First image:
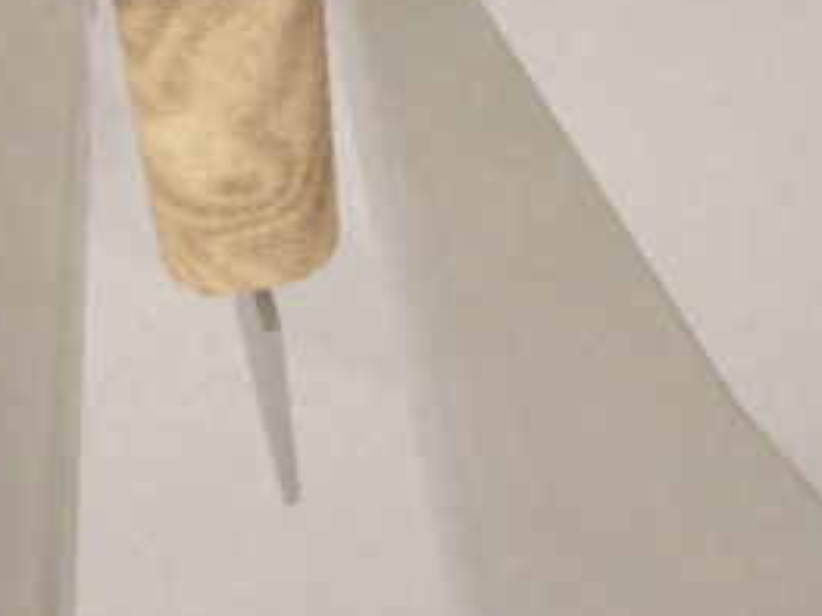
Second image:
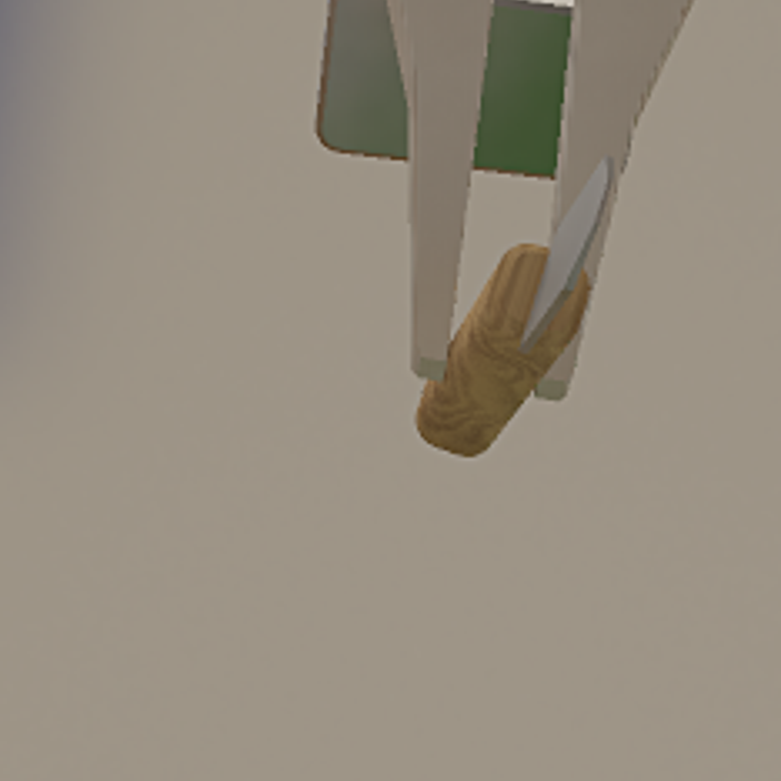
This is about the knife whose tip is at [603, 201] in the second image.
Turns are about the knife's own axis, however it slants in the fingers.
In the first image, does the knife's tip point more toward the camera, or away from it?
away

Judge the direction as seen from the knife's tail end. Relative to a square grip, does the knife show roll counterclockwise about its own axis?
yes
